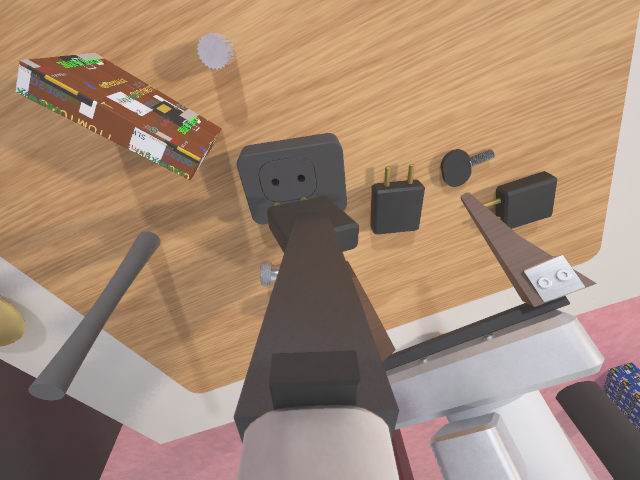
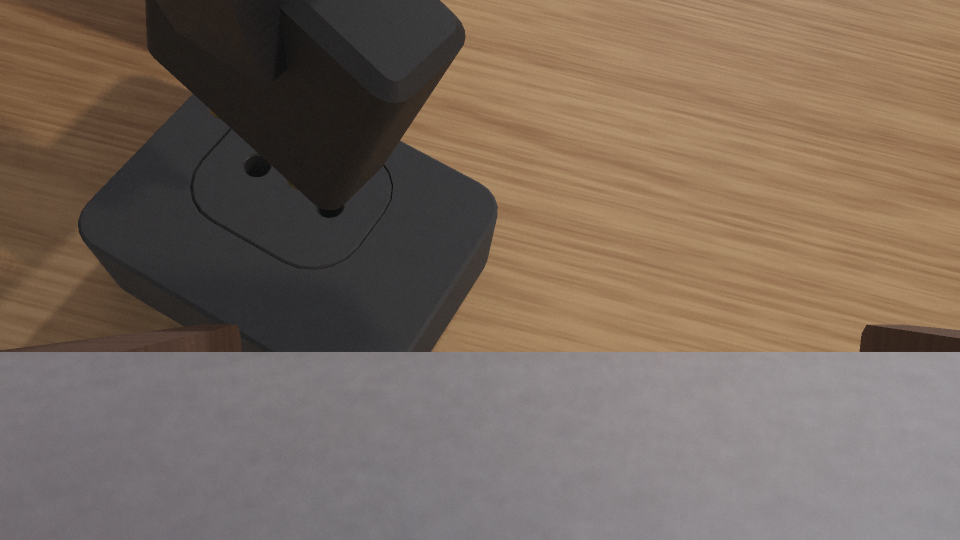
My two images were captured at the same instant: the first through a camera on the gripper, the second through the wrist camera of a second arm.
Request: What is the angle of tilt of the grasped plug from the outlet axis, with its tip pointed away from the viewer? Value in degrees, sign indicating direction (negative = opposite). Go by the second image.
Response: 14.0
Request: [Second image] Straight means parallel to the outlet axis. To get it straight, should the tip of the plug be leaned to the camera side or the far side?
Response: Lean it 14.0° to the camera side.
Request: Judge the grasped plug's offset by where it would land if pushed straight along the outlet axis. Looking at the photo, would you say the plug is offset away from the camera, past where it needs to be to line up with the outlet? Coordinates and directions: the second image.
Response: No
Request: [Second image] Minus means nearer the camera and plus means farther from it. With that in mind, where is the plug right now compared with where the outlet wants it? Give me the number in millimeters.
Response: -4.3 mm
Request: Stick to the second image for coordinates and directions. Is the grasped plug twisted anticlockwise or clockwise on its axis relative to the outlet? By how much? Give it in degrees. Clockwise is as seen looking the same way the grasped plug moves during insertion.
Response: clockwise, 6.8°
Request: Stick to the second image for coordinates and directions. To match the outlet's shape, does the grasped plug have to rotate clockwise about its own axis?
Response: no
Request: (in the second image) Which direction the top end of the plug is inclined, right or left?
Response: It is inclined to the right.
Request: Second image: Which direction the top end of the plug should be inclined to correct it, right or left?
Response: It should be inclined to the left.
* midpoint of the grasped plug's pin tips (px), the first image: [290, 202]
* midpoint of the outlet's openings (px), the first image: [288, 180]
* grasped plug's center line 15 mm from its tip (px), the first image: [297, 211]
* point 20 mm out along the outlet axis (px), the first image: [288, 192]
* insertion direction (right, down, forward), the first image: [-0.09, -0.57, 0.82]
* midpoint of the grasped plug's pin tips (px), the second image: [259, 144]
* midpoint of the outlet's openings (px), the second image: [292, 185]
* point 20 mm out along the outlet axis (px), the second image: [279, 130]
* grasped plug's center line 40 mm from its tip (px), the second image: [291, 29]
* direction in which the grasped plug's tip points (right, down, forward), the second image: [-0.37, 0.26, 0.89]
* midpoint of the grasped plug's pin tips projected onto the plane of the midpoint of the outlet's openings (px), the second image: [277, 206]
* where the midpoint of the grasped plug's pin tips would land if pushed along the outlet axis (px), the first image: [290, 188]
